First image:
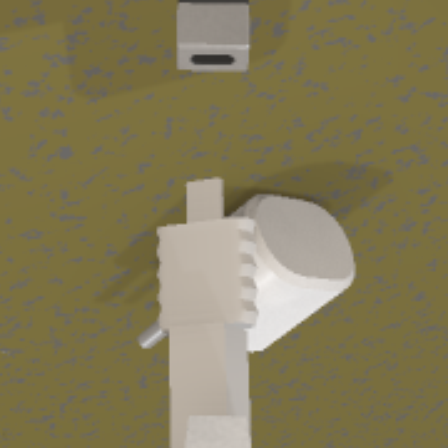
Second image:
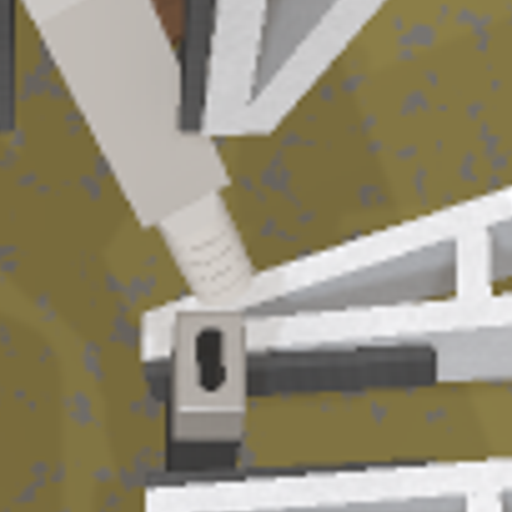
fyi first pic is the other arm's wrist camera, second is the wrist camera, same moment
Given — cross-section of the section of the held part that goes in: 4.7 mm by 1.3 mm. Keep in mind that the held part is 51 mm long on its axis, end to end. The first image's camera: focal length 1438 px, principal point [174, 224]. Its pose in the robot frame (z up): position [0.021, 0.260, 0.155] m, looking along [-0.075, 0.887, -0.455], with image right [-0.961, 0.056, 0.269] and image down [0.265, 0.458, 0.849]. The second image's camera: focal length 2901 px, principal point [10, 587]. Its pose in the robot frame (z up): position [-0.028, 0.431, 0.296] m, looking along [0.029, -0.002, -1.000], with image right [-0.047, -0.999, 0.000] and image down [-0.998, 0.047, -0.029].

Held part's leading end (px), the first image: [204, 181]
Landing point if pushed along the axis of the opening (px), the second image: [201, 349]

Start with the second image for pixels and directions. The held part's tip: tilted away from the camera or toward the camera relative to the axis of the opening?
Away

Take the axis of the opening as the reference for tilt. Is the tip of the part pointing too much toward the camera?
No
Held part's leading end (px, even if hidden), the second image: [212, 262]
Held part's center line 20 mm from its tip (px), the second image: [161, 156]
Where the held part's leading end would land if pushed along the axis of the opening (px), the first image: [205, 63]

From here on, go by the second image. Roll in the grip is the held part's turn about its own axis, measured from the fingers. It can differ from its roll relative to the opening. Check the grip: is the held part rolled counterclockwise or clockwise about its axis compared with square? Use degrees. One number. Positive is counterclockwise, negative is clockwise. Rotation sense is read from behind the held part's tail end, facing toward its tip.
25
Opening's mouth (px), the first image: [212, 59]
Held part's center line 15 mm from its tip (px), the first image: [207, 301]
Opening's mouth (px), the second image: [210, 359]
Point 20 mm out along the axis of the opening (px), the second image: [224, 256]
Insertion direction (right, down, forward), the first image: [0.02, -0.89, 0.46]
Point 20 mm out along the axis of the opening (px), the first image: [211, 198]
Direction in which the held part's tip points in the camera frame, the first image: [-0.02, -0.97, 0.24]

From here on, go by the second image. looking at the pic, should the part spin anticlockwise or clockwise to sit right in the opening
clockwise

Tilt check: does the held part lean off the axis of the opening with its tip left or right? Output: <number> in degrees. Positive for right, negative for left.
13

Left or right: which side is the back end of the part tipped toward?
Left
